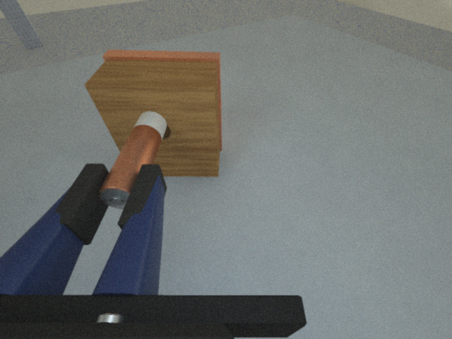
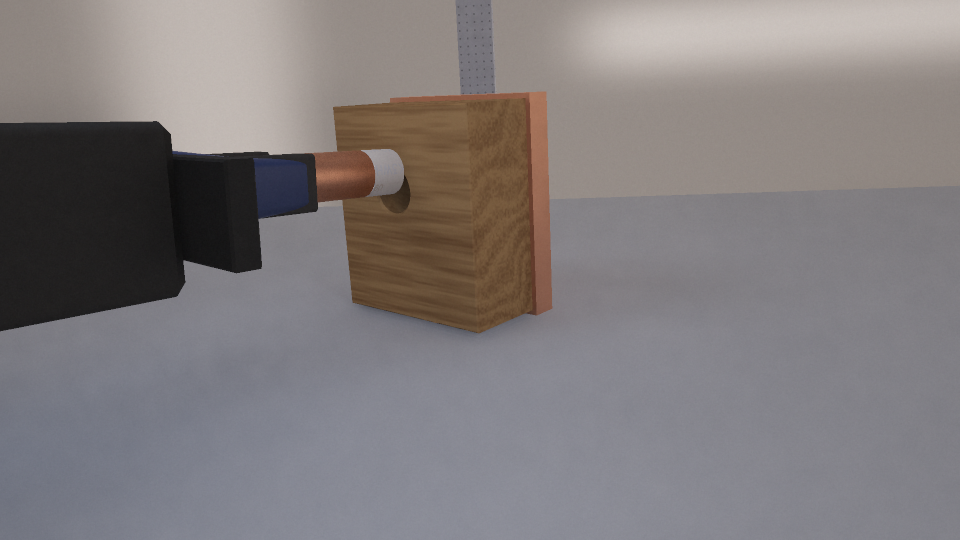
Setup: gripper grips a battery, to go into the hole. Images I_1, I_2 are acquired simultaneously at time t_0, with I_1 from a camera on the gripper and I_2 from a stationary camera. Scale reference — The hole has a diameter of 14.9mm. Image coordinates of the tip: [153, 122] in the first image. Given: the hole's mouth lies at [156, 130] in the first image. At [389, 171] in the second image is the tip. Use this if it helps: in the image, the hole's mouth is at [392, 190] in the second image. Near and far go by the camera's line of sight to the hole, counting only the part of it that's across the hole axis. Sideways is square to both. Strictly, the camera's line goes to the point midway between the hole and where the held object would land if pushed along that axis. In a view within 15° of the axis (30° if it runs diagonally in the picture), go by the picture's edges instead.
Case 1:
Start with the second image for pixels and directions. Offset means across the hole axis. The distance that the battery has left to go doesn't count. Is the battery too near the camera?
Yes
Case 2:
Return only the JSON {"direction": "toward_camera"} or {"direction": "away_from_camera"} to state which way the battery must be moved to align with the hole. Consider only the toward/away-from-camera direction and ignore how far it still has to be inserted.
{"direction": "away_from_camera"}
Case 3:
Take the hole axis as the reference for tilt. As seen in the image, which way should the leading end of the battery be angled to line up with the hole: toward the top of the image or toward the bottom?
top
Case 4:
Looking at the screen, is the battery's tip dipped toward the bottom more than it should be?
Yes
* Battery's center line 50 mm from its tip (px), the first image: [118, 199]
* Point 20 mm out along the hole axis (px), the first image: [147, 157]
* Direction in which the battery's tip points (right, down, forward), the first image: [0.00, -0.71, 0.70]
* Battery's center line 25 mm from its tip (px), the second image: [325, 176]
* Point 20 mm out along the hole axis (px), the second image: [343, 200]
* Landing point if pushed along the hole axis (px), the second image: [391, 171]
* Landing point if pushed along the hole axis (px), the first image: [153, 121]
